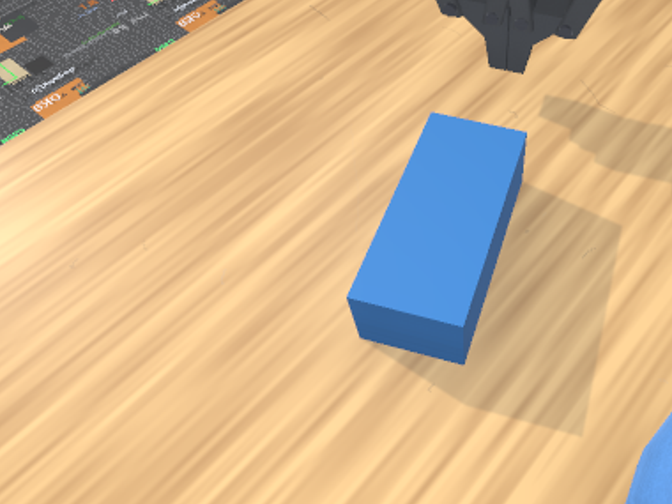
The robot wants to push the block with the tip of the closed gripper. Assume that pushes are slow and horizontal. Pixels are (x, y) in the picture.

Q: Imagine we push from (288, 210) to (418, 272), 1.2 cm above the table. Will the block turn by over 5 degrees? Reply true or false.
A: true
